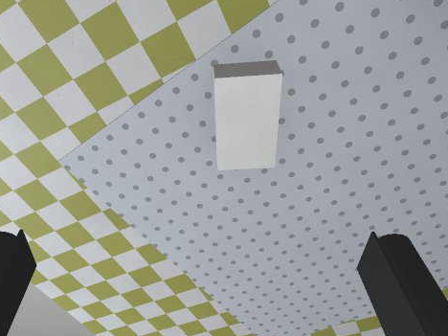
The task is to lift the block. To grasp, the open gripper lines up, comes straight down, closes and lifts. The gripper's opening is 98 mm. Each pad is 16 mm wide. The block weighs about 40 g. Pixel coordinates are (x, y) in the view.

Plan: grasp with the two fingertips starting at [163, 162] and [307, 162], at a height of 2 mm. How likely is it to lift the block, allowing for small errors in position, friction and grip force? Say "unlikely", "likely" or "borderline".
unlikely
